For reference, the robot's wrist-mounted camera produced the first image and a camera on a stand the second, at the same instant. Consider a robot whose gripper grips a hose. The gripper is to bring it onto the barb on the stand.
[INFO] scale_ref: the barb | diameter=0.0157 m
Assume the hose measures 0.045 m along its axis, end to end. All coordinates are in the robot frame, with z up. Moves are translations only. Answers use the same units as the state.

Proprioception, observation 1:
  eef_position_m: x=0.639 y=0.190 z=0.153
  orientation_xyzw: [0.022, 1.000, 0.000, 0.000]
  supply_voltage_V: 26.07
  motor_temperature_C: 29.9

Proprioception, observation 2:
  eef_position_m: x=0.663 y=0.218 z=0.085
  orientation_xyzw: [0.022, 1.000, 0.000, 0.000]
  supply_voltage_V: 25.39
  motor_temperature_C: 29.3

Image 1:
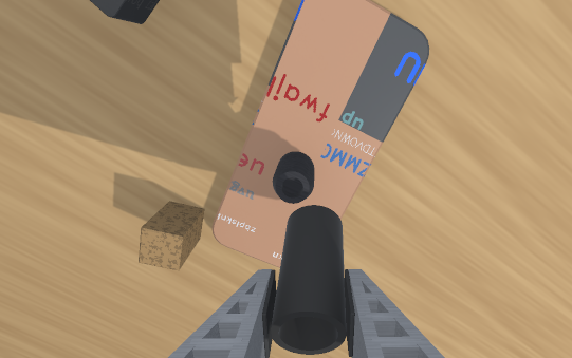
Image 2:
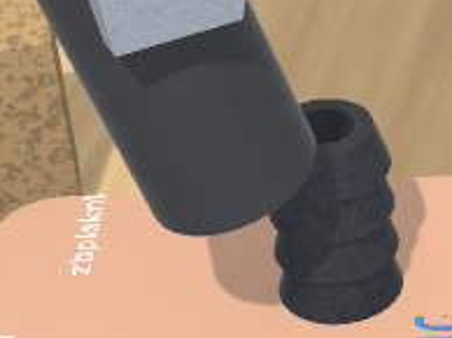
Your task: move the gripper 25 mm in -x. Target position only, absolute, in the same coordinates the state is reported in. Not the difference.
x=0.638 y=0.218 z=0.085

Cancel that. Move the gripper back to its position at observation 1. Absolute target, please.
x=0.639 y=0.190 z=0.153
